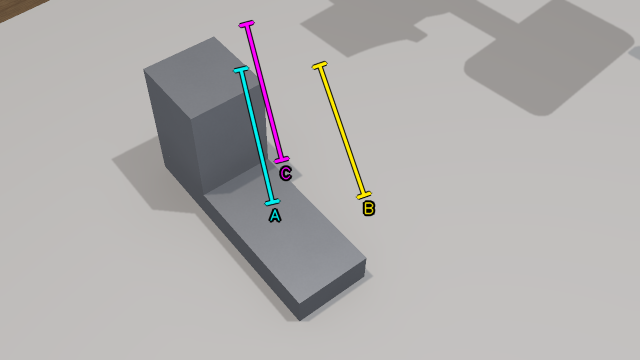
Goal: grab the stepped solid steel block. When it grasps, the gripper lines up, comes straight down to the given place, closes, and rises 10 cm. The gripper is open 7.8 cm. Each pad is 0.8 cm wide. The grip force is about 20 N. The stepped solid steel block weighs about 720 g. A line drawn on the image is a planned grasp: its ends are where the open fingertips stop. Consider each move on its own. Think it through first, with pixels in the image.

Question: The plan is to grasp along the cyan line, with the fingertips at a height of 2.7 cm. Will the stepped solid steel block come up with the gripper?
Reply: Open fingertips: [241, 69] and [272, 202]
Way in: clear.
The fingers overlap it by 3.0 cm from their tips.
They meet a corner or a slope.
That's too steep for friction to hold.
Answer: No

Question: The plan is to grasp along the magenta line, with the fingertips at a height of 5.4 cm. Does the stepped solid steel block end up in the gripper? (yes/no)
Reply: Open fingertips: [246, 24] and [281, 159]
Way in: clear.
The fingers overlap it by 0.3 cm from their tips.
They meet a corner or a slope.
That's too steep for friction to hold.
Answer: no
